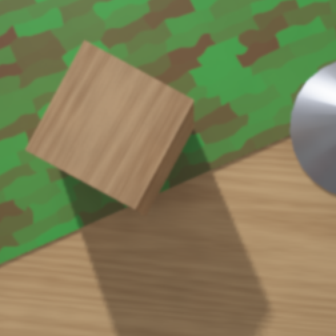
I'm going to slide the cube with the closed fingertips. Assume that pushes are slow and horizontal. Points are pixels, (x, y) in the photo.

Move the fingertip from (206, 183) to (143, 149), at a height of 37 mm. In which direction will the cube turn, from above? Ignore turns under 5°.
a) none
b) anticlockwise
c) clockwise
a
